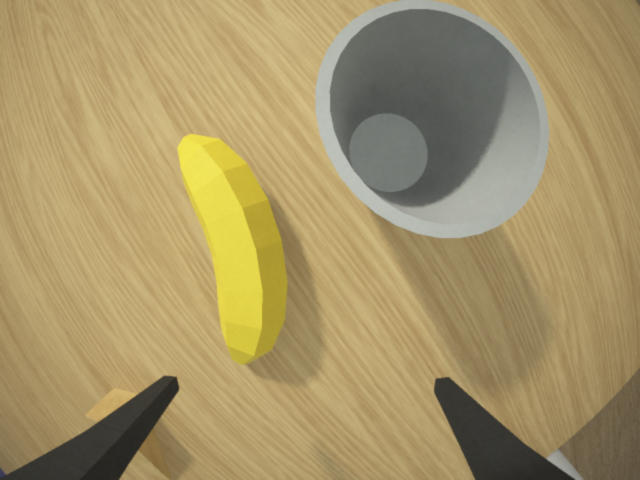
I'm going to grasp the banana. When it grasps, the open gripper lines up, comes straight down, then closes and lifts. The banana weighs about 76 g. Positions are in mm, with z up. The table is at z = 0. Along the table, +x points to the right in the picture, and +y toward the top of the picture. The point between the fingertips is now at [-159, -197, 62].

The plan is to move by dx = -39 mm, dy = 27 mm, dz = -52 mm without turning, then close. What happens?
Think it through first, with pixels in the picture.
Open fingertips: [150, 279] and [329, 280]
Their height above the table: 10 mm
Way in: clear.
The fingers overlap it by 21 mm from their tips.
Width at the pads: 36 mm
Once gripped, the pads press on it about 5° from head-on.
Weight: about 76 g
Center of mass: [236, 250], 17 mm horizontally from the middle of where it's gripped
The pads can hold that.
Answer: It's held firmly, and lifts cleanly.
